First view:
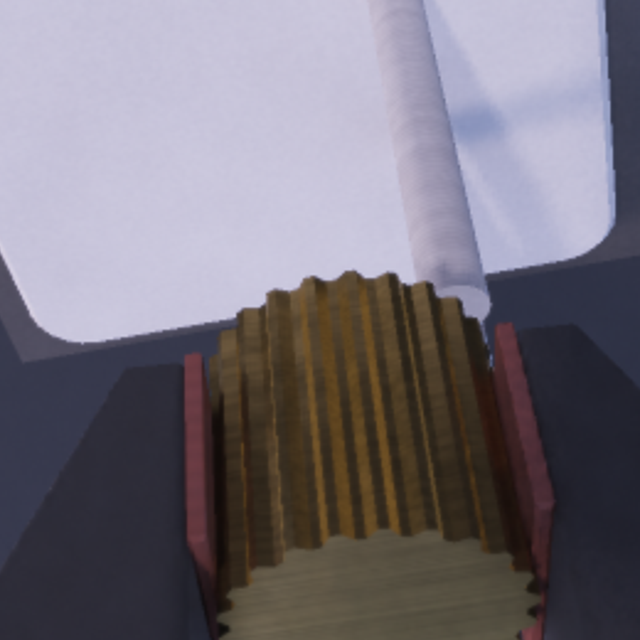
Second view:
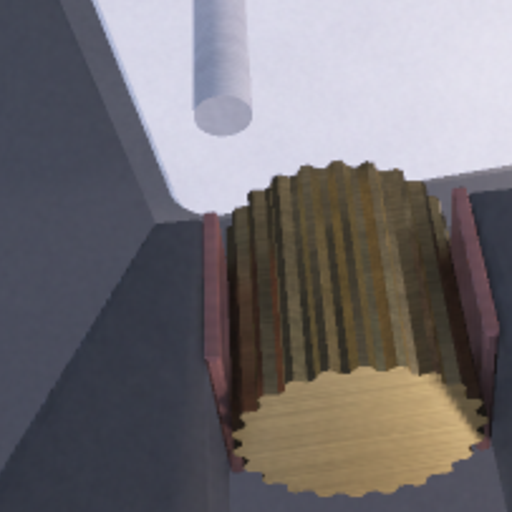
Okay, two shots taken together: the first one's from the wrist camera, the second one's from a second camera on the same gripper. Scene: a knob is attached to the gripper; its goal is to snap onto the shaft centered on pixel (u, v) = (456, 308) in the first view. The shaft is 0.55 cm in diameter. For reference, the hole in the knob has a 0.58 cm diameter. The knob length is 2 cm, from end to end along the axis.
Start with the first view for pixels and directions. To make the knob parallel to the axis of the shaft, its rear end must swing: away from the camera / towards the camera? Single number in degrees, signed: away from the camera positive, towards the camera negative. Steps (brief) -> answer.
Leading end at (348,365)
10 mm back along its center line: (362,483)
If it were straight, that would be at (362,483)
The difference has a component of 0.0 px away from the camera
At about 8.82 px/mm, that's 0.0 / 8.82 = 0.0 mm
Its rear end leans asin(0.0 / 10) = 0° that way
So: 0
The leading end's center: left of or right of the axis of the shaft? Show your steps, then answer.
Leading end at (348,365), shaft at (456,308)
Gap along the axis ≈ 9.8 mm
Pushed straight on, it lands at (335,264)
Its miss has a component of 111.6 px left
Scale that way ≈ 12.95 px/mm
Offset = 111.6 / 12.95 = 8.6 mm
So: left
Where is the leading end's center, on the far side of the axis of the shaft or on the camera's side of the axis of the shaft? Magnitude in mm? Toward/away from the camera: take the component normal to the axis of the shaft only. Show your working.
The first view: leading end at (348,365), shaft at (456,308)
The second view: leading end at (335,233), shaft at (223,116)
Let g be the gap along the axis, d the offset away from the first view's camera, and s the offset to the right in the first view
s ≈ -8.6 mm
In the first view it looks 2.5 mm out along the axis: 0.76 g + 0.65 d + 0.03 s = 2.5
In the second view it looks 10.9 mm out along the axis: 0.71 g - 0.69 d + 0.12 s = 10.9
Solving: g = 9.8 mm, d = -7.2 mm
So: 7.2 mm to the camera's side
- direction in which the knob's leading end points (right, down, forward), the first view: [-0.05, -0.68, 0.74]
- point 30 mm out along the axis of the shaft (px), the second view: (232,407)
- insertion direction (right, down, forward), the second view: [-0.05, -0.68, 0.74]
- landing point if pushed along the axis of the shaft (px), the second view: (325,153)
